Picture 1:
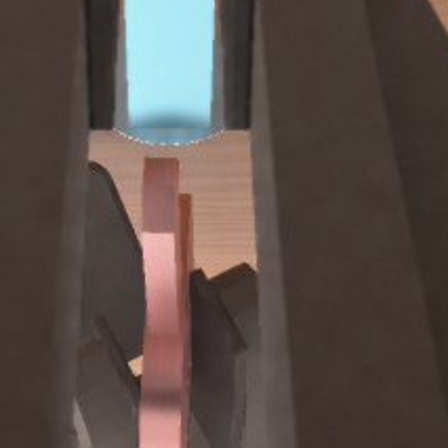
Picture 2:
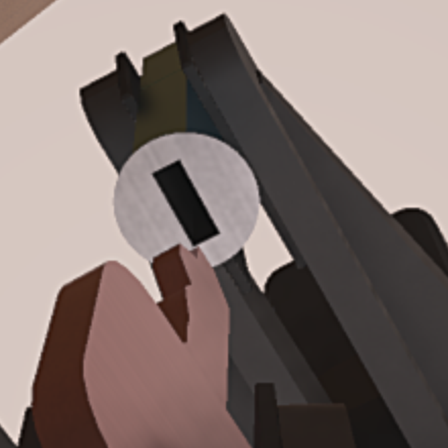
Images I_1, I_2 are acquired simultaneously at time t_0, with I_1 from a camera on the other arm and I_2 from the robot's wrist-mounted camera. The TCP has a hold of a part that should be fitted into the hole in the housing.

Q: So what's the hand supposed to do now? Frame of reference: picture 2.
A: Twist the part 3.1° clockwise, as seen from its tail end. Move the part 0.6 mm left and 0.6 mm to the far side. Then guide it straight in.
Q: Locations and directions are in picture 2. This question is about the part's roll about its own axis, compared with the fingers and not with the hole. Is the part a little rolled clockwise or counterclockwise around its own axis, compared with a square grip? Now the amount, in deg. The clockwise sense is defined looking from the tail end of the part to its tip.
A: 30.7° counterclockwise
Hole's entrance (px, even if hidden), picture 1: (169, 62)
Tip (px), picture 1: (159, 170)
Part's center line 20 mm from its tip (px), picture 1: (165, 276)
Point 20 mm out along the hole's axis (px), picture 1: (169, 195)
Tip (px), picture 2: (192, 264)
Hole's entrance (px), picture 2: (186, 203)
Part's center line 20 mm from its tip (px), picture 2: (184, 366)
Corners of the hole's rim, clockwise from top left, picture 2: (151, 173), (179, 158), (220, 233), (193, 247)
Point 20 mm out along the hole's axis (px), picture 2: (185, 288)
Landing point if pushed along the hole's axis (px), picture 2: (193, 197)
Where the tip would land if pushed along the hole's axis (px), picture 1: (158, 60)
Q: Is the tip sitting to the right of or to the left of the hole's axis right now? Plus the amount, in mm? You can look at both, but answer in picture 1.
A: 0.9 mm left
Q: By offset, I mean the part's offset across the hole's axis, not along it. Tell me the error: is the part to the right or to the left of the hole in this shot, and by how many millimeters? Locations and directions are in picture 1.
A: To the left, 0.9 millimeters
